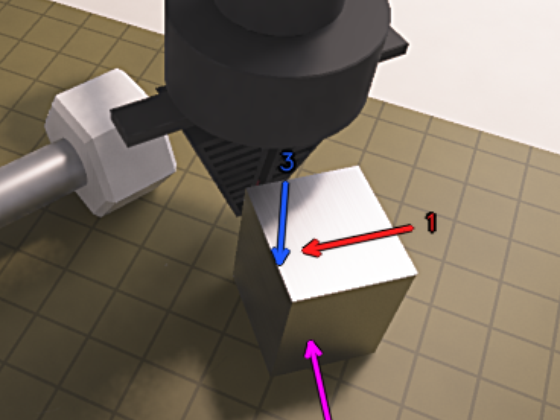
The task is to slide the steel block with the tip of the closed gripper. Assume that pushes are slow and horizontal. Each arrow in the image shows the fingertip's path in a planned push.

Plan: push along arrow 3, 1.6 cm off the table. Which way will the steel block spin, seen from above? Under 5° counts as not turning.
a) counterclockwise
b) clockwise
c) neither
a

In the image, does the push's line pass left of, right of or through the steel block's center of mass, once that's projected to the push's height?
Left of it

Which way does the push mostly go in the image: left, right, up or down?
down

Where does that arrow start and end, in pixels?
From (285, 183) to (279, 262)
